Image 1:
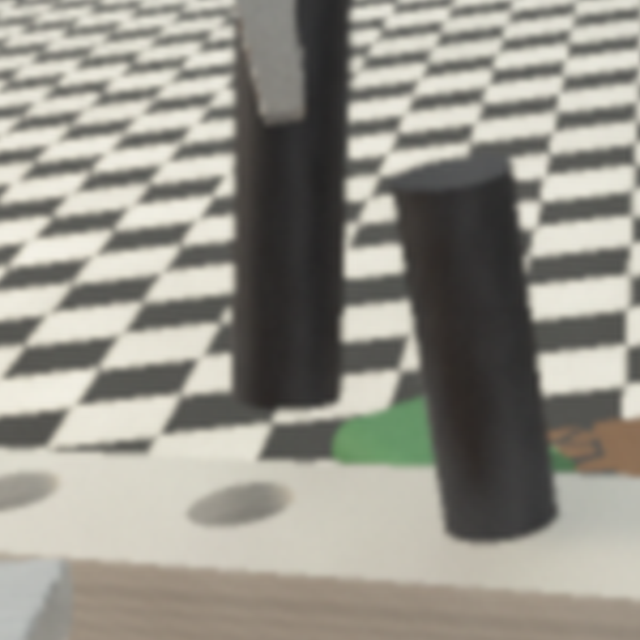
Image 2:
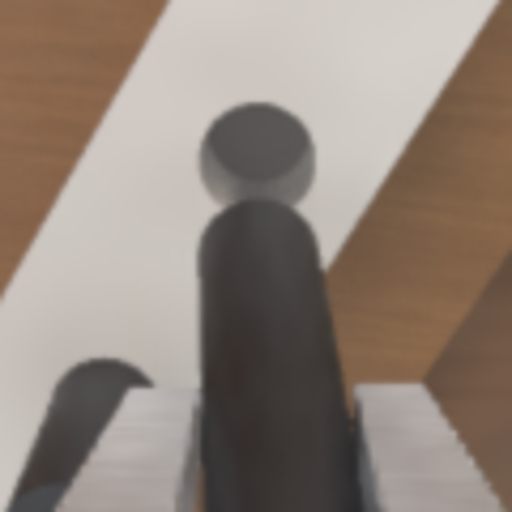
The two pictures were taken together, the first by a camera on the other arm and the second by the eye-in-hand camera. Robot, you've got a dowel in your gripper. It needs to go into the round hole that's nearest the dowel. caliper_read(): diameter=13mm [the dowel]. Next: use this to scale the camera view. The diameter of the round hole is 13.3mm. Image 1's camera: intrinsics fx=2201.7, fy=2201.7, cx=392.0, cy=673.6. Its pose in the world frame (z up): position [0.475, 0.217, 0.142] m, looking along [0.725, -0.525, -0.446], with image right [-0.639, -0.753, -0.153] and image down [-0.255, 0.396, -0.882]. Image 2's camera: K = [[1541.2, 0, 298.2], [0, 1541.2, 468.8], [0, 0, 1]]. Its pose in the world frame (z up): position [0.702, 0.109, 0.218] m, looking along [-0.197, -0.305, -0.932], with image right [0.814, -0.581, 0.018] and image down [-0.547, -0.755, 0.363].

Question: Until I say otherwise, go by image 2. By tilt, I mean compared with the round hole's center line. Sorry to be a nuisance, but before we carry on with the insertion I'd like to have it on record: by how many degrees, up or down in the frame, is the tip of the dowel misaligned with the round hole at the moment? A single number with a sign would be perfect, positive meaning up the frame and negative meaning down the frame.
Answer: +11.1°
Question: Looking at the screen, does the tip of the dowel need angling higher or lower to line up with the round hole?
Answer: Lower
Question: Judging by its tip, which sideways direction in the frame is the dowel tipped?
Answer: Left
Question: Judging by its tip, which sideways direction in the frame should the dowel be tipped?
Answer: Right
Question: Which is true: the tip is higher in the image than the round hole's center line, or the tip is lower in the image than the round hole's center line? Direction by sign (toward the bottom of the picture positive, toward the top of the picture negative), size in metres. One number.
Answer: +0.0077
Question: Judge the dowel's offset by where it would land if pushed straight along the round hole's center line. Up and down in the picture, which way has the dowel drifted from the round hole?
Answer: Down
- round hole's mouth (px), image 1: (240, 504)
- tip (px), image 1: (286, 396)
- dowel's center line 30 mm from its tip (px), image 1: (291, 135)
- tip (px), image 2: (258, 256)
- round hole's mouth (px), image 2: (257, 162)
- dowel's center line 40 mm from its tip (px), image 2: (278, 454)
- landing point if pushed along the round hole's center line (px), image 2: (259, 230)
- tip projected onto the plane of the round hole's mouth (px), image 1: (304, 492)
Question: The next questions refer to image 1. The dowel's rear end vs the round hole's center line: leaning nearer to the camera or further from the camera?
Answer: further
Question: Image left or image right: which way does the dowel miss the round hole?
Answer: Image right
